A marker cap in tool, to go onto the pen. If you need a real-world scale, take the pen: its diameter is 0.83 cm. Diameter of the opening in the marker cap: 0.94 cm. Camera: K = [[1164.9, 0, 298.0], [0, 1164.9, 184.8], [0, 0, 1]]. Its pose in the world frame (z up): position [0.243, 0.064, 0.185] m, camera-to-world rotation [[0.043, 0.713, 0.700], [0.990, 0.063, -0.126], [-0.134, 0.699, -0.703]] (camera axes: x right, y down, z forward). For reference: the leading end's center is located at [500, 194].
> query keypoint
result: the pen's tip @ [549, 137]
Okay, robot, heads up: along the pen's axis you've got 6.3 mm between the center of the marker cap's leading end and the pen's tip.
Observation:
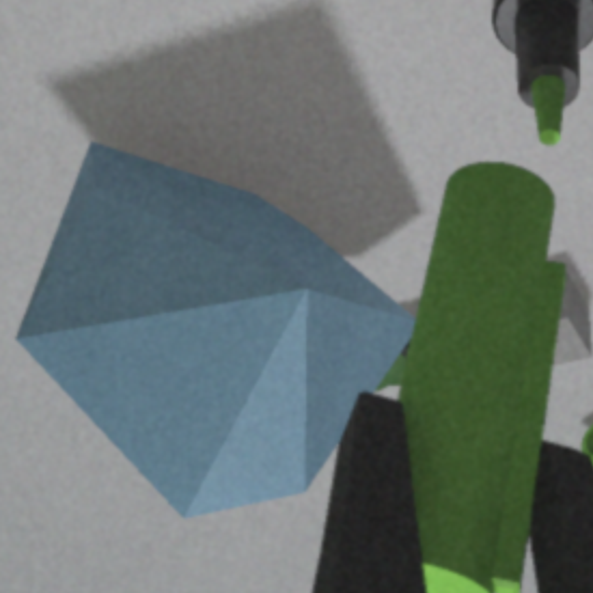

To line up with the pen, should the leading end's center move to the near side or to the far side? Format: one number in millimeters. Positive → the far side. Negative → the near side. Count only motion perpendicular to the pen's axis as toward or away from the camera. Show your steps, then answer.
Leading end at [500, 194], pen at [549, 137]
Gap along the axis ≈ 6.3 mm
Pushed straight on, it lands at [500, 157]
Its miss has a component of 18.8 px to the far side
Scale that way ≈ 6.21 px/mm
Offset = 18.8 / 6.21 = 3.0 mm
Answer: -3.0
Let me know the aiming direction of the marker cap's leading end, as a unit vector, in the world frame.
[-0.15, 0.13, -0.98]
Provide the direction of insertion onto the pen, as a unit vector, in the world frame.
[0.00, 0.00, -1.00]
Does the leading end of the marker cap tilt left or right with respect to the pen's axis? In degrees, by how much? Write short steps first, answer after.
Leading end at [500, 194]
30 mm back along its center line: [455, 427]
If it were straight, that would be at [496, 408]
The difference has a component of 42.5 px left
At about 10.1 px/mm, that's 42.5 / 10.1 = 4.2 mm
Its back end leans asin(4.2 / 30) = 8° that way, so its leading end points right
Answer: 8° right
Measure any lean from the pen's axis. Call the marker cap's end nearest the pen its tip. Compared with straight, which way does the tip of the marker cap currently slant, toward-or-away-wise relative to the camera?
Toward the camera
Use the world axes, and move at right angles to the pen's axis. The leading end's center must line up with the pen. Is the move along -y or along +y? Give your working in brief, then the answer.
Move right ≈ 5.7 mm, along [-0.09, 1.00, 0.00]
Move to the far side ≈ -3.0 mm, along [1.00, 0.09, 0.00]
y: 5.7 × 1.0 + -3.0 × 0.09 = 5.4 mm
Answer: +y
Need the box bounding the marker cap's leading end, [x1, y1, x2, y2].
[445, 159, 555, 226]
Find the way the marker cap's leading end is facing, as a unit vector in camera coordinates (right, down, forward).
[0.25, -0.79, 0.56]
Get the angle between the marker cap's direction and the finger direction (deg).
31
